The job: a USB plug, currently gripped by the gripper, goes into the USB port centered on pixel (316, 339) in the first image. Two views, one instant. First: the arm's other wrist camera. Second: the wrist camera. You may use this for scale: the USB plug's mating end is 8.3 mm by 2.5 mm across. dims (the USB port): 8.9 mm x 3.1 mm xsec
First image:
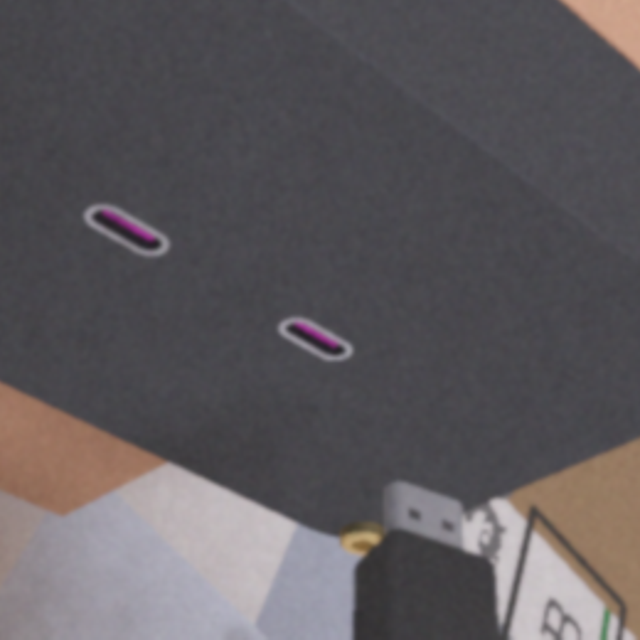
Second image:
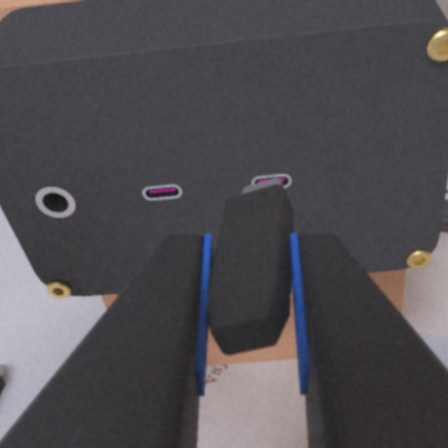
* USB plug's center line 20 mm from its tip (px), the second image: [254, 248]
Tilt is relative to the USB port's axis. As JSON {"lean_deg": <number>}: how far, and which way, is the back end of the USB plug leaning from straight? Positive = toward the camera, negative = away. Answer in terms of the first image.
{"lean_deg": 7}
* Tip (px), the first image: [423, 496]
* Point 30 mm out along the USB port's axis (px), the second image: [275, 265]
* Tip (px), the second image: [262, 186]
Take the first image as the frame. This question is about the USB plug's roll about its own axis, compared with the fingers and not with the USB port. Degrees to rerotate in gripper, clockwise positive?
+21°
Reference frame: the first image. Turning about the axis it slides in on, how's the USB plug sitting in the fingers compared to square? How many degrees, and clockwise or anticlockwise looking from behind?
21 degrees anticlockwise
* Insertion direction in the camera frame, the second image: [-0.01, -0.69, 0.72]
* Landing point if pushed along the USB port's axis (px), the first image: [425, 272]
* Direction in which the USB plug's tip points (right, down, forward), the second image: [0.07, -0.62, 0.78]
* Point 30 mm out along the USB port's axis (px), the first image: [296, 591]
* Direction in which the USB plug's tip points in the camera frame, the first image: [-0.02, -0.61, 0.79]
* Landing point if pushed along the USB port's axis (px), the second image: [260, 117]
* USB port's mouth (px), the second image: [271, 182]
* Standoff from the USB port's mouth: 0.026 m
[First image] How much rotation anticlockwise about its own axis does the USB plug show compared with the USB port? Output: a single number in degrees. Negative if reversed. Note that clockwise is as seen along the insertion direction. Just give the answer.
15
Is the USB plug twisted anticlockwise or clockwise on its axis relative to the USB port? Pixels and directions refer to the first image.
Anticlockwise
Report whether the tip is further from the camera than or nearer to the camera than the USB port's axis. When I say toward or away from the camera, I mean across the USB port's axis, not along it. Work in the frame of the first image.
Nearer
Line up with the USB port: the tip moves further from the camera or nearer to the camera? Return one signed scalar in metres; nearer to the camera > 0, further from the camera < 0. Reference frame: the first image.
-0.014
